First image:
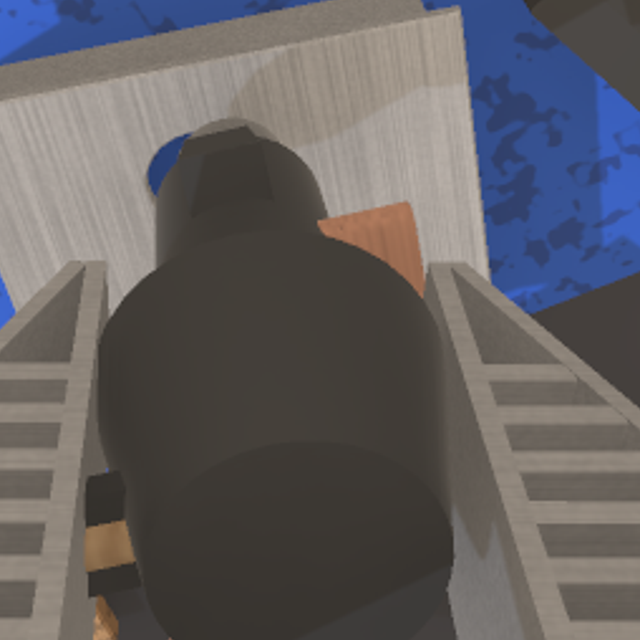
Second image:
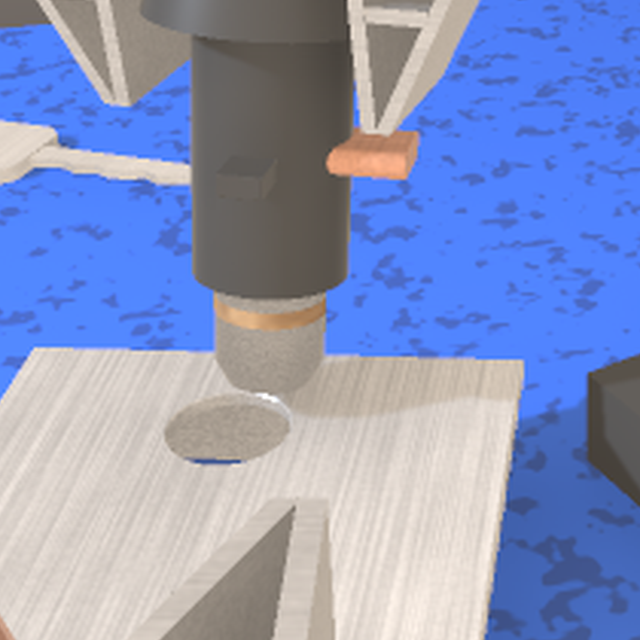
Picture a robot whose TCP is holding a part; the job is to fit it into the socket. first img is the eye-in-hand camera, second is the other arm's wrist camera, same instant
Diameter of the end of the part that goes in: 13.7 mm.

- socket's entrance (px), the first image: (205, 181)
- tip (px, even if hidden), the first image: (229, 159)
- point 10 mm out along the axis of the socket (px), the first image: (205, 228)
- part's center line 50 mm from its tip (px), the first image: (273, 416)
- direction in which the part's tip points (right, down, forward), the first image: [-0.04, -0.37, 0.93]
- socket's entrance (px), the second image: (228, 426)
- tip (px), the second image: (269, 375)
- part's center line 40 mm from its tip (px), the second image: (273, 64)
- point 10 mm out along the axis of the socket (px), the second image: (219, 358)
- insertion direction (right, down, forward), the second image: [0.04, 0.87, 0.48]
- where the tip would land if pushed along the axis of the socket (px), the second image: (272, 402)
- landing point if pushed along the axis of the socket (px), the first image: (228, 141)
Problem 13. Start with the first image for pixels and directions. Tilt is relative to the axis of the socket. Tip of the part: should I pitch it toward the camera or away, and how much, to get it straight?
Toward, 9°
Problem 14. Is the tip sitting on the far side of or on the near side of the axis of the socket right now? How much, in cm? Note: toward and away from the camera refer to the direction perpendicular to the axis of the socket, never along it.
near side, 0.62 cm
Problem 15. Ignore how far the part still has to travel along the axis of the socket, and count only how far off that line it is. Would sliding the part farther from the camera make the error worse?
No
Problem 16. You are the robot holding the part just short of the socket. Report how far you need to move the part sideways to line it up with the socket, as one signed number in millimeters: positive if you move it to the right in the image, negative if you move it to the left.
-3.2 mm
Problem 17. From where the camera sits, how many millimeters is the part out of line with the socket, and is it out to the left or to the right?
3.2 mm, to the right
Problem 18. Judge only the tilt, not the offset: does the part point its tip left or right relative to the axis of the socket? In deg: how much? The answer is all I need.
left, 3 degrees
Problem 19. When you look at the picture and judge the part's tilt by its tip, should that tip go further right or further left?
The tip should go further right.
